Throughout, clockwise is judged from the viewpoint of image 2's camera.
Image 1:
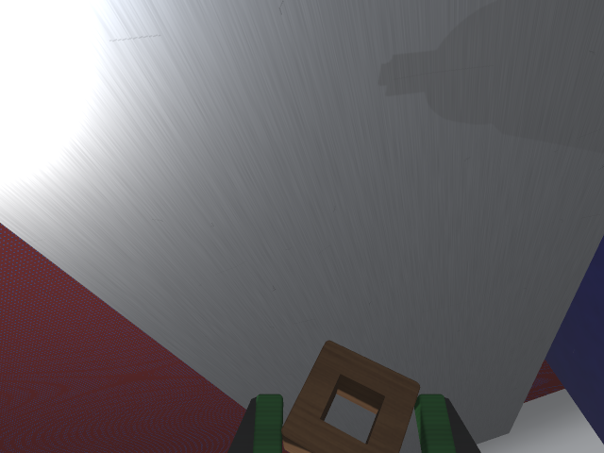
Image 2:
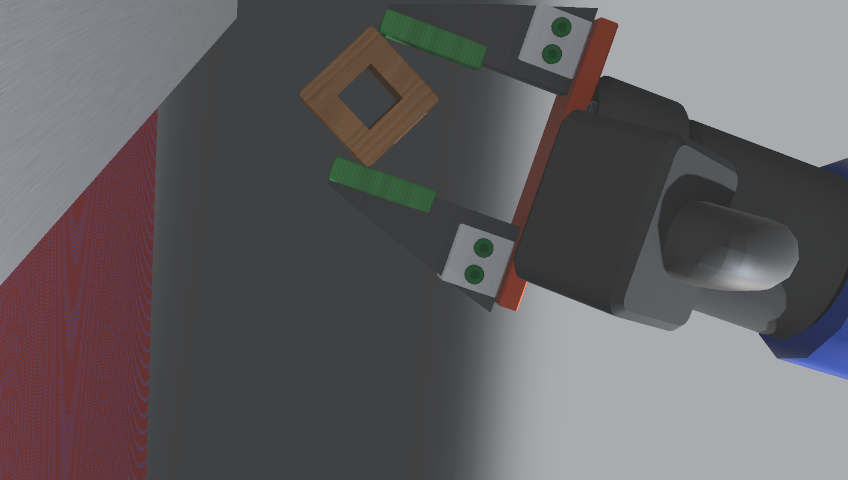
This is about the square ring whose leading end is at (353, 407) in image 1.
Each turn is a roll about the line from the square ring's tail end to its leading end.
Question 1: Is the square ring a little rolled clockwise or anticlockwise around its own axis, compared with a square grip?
clockwise

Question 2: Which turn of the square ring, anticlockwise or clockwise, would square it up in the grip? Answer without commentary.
anticlockwise
